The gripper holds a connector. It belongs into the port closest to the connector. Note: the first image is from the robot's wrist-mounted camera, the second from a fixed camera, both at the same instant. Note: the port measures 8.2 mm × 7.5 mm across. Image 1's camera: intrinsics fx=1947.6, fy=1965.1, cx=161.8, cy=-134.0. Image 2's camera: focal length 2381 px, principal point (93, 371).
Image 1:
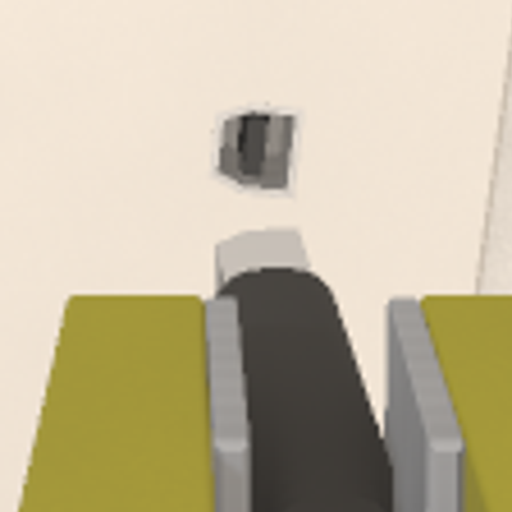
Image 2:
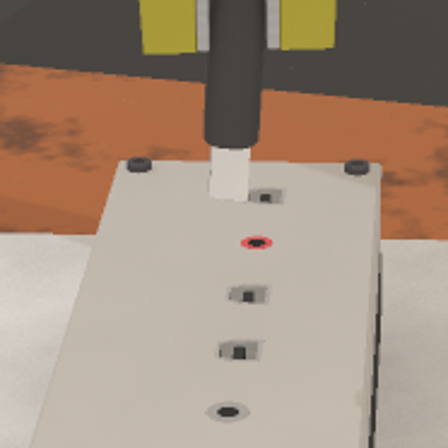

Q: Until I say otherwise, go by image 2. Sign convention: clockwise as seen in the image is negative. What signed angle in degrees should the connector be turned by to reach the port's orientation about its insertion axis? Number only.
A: -6
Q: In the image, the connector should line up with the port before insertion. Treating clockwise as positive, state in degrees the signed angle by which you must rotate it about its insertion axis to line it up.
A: +6°
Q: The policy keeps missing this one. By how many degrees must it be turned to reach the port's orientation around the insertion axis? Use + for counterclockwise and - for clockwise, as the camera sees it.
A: -6°
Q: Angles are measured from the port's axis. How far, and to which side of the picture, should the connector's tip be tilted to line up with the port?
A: 4° to the right
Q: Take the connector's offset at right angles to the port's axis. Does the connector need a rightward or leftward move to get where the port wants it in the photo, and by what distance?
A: Rightward, 1.6 mm
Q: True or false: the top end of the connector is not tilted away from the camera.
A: True
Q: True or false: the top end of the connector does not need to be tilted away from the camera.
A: False
